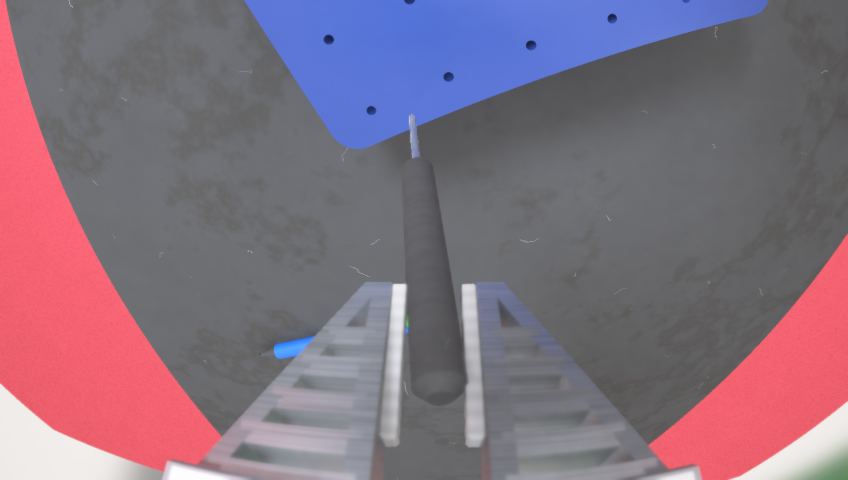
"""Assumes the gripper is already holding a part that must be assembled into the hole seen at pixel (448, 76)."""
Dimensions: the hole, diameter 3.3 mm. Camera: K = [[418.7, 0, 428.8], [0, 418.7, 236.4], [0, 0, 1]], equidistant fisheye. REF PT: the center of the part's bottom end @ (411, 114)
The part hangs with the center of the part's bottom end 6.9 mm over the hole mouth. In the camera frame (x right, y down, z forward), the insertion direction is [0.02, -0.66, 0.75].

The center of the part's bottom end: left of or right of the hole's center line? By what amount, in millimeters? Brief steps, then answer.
Leading end at (411, 114), hole at (448, 76)
Gap along the axis ≈ 6.9 mm
Pushed straight in, it lands at (412, 105)
Its miss has a component of 34.5 px left
Scale that way ≈ 3.14 px/mm
Offset = 34.5 / 3.14 = 11.0 mm
Answer: Left, 11.0 mm
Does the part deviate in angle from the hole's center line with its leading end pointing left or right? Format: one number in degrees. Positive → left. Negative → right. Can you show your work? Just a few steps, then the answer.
Leading end at (411, 114)
50 mm back along its center line: (420, 200)
If it were straight, that would be at (399, 213)
The difference has a component of 20.9 px right
At about 4.77 px/mm, that's 20.9 / 4.77 = 4.4 mm
Its rear end leans asin(4.4 / 50) = 5° that way, so its leading end points left
Answer: 5
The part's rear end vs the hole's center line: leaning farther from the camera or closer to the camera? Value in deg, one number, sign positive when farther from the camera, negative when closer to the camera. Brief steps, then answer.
If it were straight, the part would be seen about 25° from end-on
It's seen about 21° from end-on
Its rear end leans 25 - 21 = 4° closer to the camera, so its leading end points farther from the camera
Answer: -4
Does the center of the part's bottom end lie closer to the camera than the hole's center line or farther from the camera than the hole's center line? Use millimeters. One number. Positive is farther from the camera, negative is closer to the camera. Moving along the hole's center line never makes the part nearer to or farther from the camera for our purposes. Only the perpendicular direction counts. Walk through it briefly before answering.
Leading end at (411, 114), hole at (448, 76)
Gap along the axis ≈ 6.9 mm
Pushed straight in, it lands at (412, 105)
Its miss has a component of 29.9 px farther from the camera
Scale that way ≈ 2.86 px/mm
Offset = 29.9 / 2.86 = 10.5 mm
Answer: 10.5
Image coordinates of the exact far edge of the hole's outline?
(448, 81)
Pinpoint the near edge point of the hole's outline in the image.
(448, 72)
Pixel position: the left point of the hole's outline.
(443, 76)
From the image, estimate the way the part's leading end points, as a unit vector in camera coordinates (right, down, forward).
[-0.07, -0.61, 0.79]
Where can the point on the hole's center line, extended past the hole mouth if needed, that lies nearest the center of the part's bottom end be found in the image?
(449, 84)
